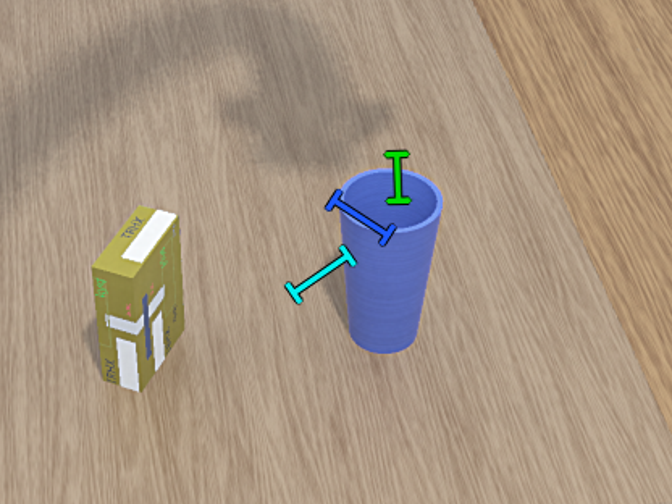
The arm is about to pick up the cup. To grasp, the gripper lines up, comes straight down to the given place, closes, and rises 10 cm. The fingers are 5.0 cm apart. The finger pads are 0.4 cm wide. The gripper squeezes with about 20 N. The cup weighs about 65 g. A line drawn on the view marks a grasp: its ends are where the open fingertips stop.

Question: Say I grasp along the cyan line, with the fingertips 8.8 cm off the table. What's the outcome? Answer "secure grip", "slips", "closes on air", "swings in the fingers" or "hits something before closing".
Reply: hits something before closing
